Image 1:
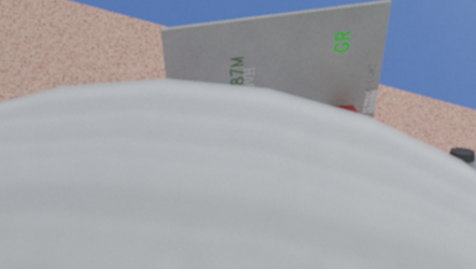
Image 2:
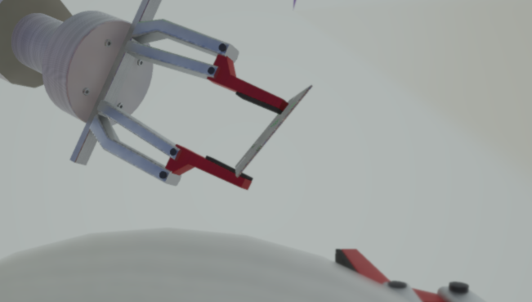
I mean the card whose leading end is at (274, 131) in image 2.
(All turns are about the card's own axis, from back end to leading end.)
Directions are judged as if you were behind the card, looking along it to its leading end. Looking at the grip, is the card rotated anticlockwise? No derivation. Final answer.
Yes
